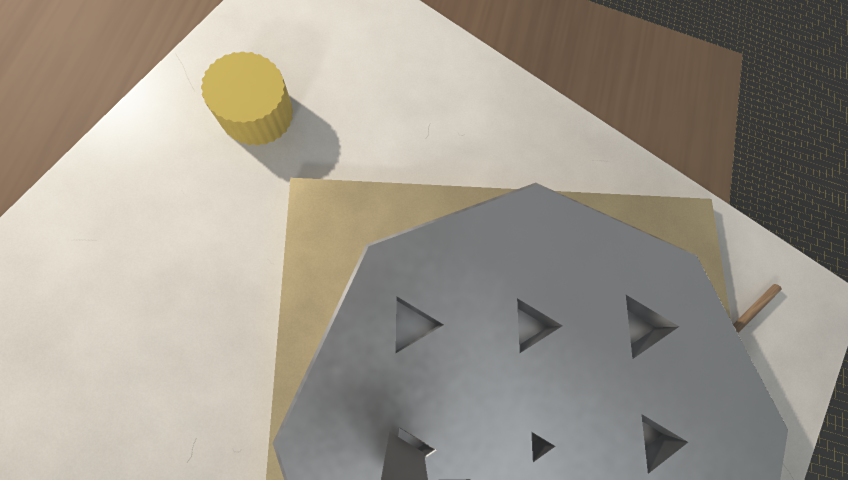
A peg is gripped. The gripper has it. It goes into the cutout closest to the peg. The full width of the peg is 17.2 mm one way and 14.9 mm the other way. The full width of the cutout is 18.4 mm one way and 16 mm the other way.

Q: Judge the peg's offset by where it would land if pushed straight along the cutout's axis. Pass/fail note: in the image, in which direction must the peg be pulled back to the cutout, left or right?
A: Right
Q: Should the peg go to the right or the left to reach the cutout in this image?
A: The right
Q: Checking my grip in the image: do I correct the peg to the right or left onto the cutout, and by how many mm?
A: Right, 4.6 mm
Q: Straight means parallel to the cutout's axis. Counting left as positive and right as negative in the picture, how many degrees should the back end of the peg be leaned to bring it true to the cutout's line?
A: -5°
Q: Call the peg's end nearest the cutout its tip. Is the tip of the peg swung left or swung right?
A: It's swung right.
